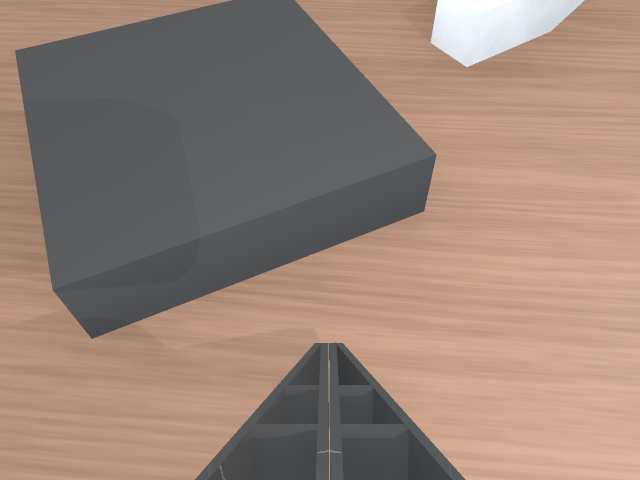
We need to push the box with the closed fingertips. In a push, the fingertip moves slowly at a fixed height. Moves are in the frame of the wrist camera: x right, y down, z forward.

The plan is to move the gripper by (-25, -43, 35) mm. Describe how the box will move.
It slides along with almost no turn.

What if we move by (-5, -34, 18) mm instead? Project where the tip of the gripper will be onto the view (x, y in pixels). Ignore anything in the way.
(309, 237)

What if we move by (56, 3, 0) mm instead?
(545, 379)
